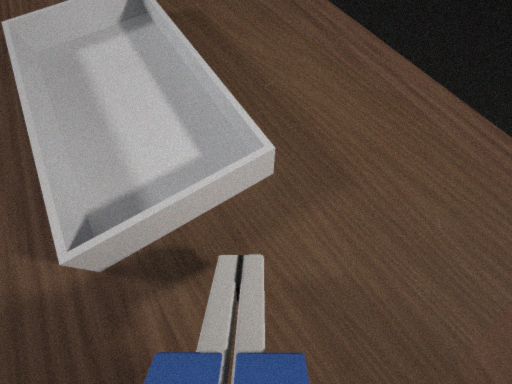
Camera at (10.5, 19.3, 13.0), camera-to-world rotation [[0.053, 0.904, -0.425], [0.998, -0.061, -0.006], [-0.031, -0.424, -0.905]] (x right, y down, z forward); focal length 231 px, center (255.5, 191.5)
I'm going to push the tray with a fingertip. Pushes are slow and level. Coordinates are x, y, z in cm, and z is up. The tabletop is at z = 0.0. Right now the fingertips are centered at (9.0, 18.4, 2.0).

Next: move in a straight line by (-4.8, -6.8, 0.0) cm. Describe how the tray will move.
It slides, and turns clockwise by about 10° (seen from above).

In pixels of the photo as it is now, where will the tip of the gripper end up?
(114, 181)

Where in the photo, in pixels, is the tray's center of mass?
(127, 96)

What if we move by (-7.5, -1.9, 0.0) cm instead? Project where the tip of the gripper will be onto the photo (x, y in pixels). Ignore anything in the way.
(206, 135)
